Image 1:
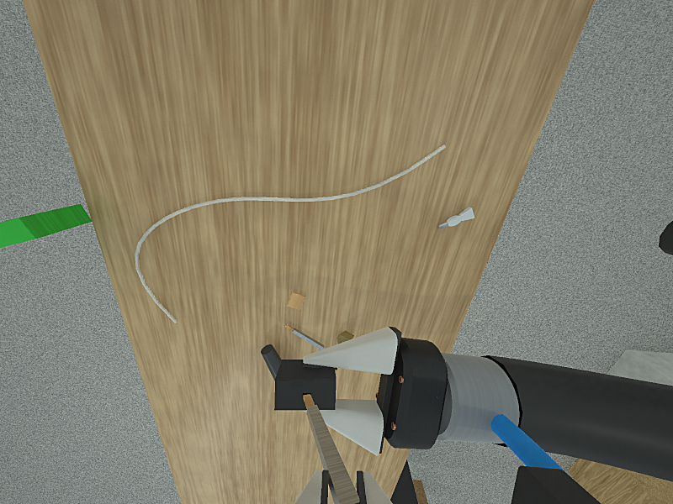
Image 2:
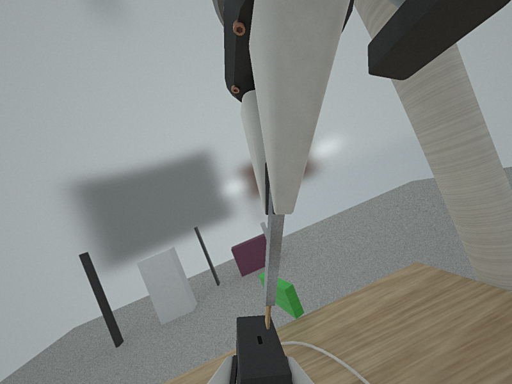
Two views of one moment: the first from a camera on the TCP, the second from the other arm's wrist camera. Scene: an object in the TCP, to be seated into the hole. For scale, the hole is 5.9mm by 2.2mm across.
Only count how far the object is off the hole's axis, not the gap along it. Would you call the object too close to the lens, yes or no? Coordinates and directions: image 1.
Yes
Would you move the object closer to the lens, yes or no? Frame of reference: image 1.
No
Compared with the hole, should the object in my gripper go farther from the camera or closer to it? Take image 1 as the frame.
It should go farther from the camera.
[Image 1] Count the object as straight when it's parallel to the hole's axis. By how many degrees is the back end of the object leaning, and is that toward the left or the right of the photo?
14.8°, toward the right.
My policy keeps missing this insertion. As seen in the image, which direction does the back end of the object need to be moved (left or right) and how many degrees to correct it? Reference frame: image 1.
Left, 14.8 degrees
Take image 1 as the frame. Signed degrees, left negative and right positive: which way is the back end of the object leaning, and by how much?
+14.8°
